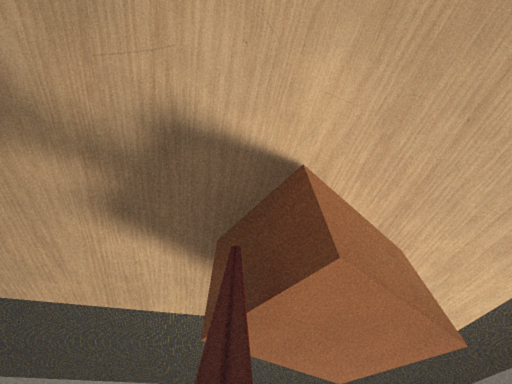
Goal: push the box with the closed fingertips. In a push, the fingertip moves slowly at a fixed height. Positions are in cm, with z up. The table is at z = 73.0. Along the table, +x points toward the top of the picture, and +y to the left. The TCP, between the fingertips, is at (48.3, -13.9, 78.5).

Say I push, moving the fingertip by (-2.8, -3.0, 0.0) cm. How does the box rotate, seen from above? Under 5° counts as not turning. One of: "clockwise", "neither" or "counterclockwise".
neither

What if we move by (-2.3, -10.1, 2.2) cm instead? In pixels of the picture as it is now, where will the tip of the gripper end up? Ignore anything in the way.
(402, 301)

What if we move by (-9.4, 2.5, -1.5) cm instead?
(215, 304)

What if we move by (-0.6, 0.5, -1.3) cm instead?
(230, 239)

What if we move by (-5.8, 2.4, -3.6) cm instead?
(214, 260)

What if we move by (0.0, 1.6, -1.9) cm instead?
(214, 227)

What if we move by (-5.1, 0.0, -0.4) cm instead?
(240, 289)

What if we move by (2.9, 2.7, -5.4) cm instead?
(202, 165)

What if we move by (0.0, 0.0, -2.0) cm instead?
(237, 225)
